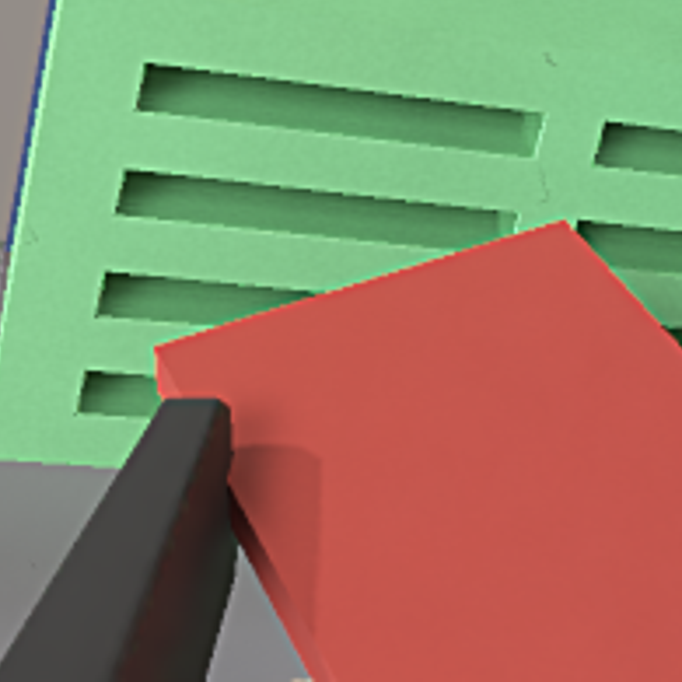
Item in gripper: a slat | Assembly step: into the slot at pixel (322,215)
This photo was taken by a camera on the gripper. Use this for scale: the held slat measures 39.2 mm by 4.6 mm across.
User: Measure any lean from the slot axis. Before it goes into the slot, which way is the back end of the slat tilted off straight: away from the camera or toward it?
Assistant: The back end is tilted 5° away from the camera.
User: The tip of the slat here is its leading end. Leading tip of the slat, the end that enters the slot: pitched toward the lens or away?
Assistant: Toward the lens
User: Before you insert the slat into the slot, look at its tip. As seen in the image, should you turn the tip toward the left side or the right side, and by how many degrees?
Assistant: The right side, 18 degrees
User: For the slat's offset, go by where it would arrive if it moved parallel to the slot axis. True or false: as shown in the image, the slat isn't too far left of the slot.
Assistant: True
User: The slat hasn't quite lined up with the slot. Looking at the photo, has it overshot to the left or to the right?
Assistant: It has overshot to the right.
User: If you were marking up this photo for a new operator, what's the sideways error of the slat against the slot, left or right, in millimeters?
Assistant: Right, 3.4 mm
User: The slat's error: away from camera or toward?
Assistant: Toward the camera.
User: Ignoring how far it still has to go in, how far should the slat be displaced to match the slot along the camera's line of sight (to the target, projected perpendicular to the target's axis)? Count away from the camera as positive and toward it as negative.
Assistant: +5.3 mm
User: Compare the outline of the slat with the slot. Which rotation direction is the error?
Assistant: Counterclockwise
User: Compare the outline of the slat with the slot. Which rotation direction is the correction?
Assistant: Clockwise
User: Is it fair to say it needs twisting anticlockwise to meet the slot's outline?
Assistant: No
